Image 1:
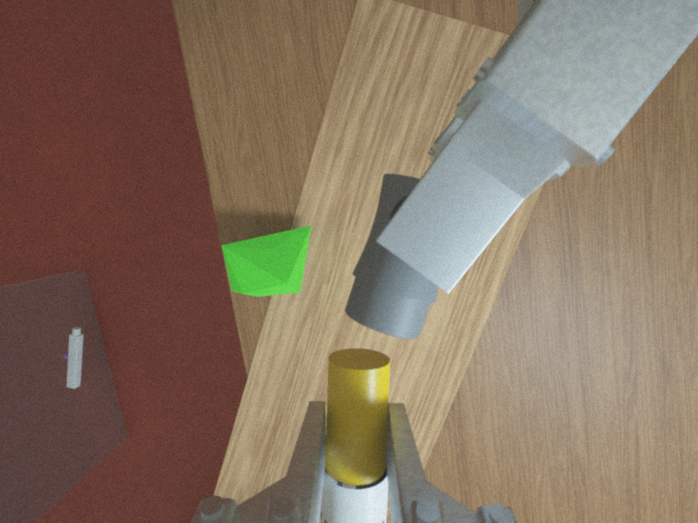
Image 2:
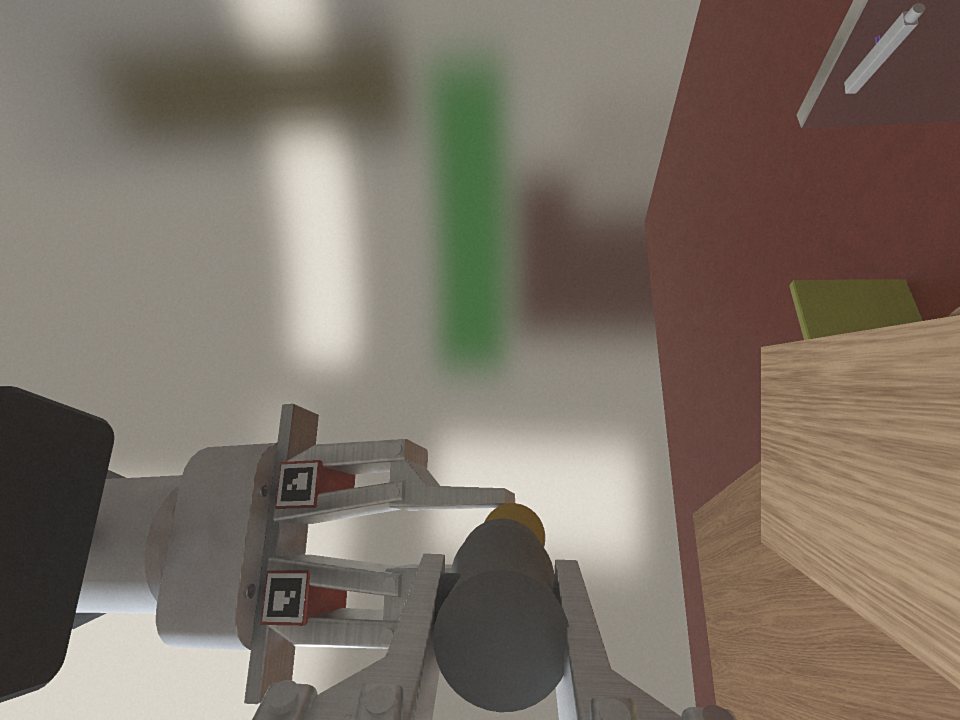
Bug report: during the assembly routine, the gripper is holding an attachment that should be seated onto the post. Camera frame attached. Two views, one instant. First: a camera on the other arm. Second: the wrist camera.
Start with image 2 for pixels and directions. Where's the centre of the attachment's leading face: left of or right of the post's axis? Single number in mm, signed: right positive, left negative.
-3

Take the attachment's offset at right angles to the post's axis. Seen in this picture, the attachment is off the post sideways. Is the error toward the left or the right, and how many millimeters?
Toward the left, 3 mm

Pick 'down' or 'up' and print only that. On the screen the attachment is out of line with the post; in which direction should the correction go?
up

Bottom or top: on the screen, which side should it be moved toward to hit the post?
top

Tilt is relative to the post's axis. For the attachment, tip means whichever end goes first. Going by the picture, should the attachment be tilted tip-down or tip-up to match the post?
tip-down
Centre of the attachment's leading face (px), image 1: (381, 322)
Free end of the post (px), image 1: (359, 358)
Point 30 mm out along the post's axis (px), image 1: (362, 263)
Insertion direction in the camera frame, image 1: [-0.03, 1.00, 0.08]
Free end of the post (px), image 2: (513, 536)
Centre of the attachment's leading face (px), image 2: (502, 562)
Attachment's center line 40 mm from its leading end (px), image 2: (501, 635)
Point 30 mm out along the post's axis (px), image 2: (516, 538)
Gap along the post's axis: 13 mm
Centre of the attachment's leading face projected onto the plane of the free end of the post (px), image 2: (502, 559)
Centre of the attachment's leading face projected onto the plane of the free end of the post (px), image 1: (379, 363)

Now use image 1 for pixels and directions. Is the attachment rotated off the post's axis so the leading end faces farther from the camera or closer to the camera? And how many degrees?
Farther, 0.4°
